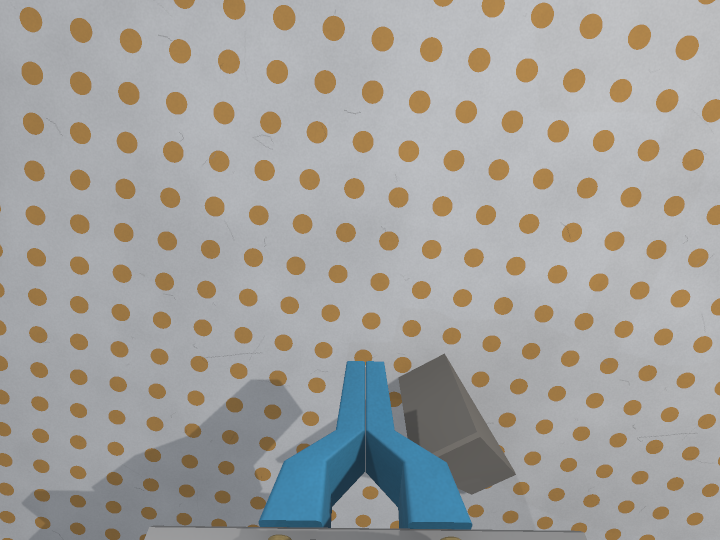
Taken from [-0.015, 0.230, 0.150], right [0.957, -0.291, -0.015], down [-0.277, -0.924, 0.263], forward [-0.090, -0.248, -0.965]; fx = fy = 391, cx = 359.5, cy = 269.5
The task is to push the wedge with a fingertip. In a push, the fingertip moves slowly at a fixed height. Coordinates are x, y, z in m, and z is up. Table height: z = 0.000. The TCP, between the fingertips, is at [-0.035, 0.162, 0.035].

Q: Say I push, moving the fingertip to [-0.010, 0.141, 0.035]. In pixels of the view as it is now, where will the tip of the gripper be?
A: [454, 418]

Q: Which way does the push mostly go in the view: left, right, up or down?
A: right

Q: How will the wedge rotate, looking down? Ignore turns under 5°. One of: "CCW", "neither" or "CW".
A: CW

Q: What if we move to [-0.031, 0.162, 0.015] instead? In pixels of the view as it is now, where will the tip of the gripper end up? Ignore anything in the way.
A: [376, 353]

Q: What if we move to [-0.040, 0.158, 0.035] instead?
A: [355, 398]

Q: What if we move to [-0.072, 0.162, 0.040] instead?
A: [258, 421]
